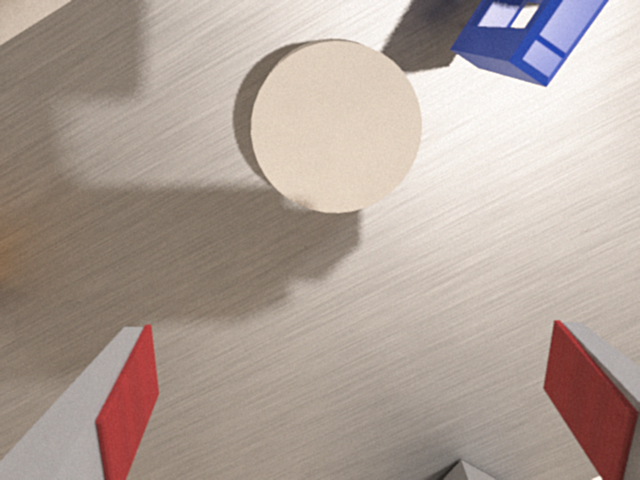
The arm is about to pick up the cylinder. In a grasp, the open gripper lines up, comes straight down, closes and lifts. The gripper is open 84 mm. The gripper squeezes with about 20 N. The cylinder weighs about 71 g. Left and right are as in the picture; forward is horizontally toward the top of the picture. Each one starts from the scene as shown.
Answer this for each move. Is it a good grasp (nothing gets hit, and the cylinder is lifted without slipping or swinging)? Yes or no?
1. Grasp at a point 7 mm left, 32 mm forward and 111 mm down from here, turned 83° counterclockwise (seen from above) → Yes
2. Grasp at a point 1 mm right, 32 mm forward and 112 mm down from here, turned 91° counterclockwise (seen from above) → Yes
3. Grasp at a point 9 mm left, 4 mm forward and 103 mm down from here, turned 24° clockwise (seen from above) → No
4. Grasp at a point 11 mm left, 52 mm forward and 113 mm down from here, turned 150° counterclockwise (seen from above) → No
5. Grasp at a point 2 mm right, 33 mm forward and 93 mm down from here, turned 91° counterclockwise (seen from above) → Yes
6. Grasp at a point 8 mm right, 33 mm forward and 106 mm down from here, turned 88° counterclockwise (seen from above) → Yes
